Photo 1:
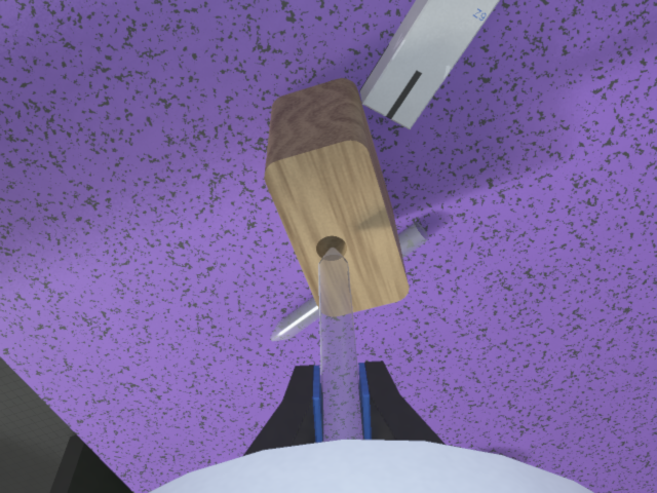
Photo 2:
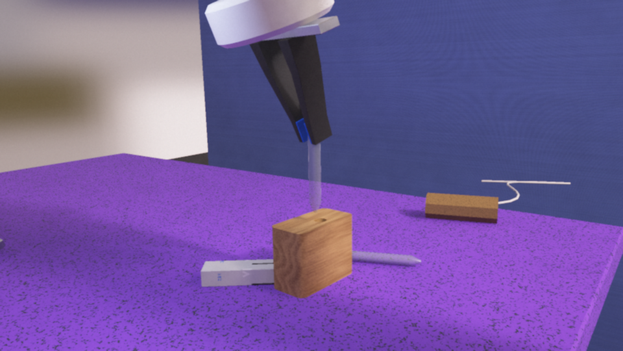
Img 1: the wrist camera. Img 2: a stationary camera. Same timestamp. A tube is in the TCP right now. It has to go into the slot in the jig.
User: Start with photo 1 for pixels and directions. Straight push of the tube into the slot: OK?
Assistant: No. Shift the tube 4.2 mm away from the camera. Then guide it straight in.
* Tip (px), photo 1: (332, 250)
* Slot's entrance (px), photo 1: (331, 248)
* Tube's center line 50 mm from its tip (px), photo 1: (339, 371)
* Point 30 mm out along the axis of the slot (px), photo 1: (335, 311)
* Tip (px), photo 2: (315, 212)
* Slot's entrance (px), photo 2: (320, 220)
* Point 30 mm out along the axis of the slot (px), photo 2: (319, 181)
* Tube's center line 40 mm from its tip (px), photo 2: (314, 159)
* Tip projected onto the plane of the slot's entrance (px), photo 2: (315, 221)
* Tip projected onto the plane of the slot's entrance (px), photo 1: (331, 237)

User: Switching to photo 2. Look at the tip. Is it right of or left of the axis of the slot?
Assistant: Left

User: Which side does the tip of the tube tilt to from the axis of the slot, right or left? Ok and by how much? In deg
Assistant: 0°

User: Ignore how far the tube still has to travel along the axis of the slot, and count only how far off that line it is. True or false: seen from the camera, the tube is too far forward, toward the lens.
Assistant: True

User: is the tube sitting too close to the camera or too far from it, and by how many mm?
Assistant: too close to the camera, 2.2 mm
